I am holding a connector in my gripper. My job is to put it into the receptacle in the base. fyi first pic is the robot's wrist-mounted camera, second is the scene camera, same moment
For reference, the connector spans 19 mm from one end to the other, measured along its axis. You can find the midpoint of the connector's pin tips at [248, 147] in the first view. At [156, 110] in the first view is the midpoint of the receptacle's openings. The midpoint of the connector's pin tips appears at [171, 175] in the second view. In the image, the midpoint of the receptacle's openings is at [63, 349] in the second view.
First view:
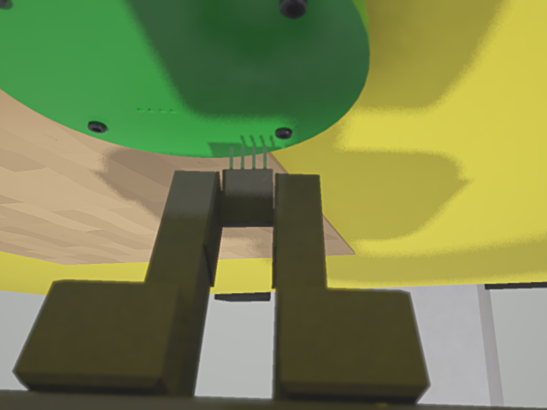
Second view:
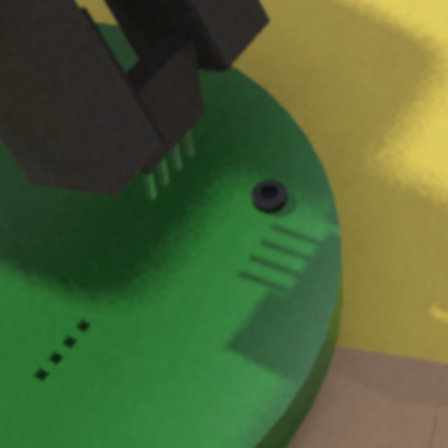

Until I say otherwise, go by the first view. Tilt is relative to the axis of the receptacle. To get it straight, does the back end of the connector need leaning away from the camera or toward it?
Away from the camera

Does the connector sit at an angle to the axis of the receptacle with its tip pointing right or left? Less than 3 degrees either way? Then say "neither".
neither
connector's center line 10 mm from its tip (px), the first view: [248, 187]
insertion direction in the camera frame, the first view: [0.03, -0.95, 0.30]
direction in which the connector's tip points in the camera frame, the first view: [-0.01, -0.94, 0.35]
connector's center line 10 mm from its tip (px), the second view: [160, 117]
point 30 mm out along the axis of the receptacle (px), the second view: [18, 190]
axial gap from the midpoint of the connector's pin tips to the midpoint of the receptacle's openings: 8.6 mm
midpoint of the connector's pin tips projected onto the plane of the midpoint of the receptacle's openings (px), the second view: [179, 218]
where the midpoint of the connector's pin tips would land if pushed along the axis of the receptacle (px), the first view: [250, 114]

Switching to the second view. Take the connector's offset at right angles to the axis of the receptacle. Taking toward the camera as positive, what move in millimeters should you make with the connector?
14.3 mm

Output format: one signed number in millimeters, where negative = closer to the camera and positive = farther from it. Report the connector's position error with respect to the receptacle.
14.3
